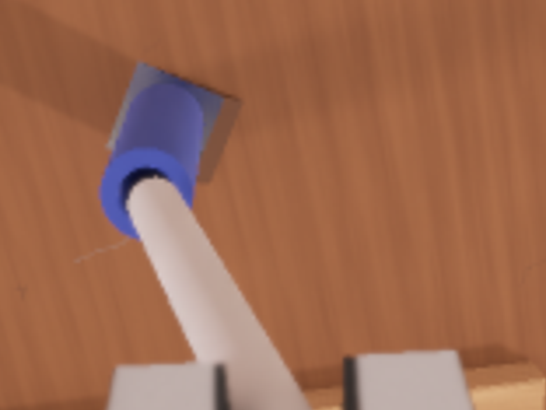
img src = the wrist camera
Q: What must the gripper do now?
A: Tilt the grasped part's back end 11° left and 4° to the far side, pivoting on its tip. Move the grasped part 1 mm left and 1 mm to the far side. Then guide it straight in.
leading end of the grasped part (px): (154, 204)
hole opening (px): (146, 195)
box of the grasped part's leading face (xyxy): [128, 177, 181, 231]
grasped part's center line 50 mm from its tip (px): (215, 317)
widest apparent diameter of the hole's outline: 55 px
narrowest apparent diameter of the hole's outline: 53 px
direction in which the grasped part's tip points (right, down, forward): [-0.19, -0.44, 0.88]
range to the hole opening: 21.8 cm
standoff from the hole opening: 6 mm
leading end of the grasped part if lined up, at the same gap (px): (143, 206)
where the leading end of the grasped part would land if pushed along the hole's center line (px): (157, 192)
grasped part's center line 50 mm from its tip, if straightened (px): (126, 325)
